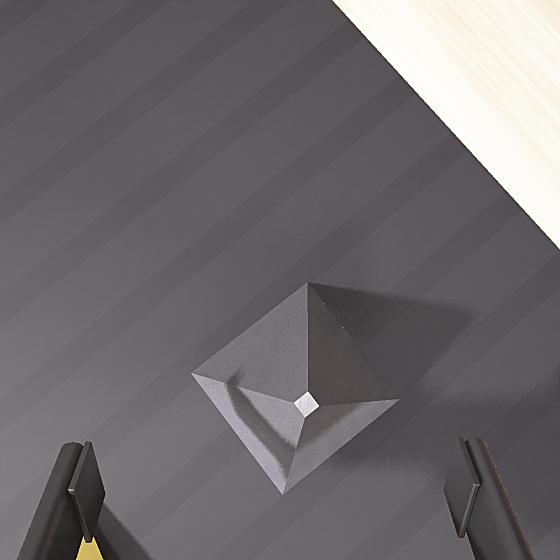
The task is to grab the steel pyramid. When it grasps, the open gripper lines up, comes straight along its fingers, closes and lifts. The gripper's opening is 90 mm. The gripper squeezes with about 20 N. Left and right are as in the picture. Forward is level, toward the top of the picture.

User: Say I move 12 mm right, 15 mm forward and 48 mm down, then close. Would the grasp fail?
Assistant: Yes

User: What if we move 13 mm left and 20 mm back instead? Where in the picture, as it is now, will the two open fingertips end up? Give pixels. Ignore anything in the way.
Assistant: [43, 549] and [400, 544]

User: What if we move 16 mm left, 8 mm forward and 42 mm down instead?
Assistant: [91, 416] and [360, 413]

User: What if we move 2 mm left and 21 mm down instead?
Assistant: [115, 452] and [420, 449]

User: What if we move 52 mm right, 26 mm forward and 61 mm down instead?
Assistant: [292, 361] and [532, 359]
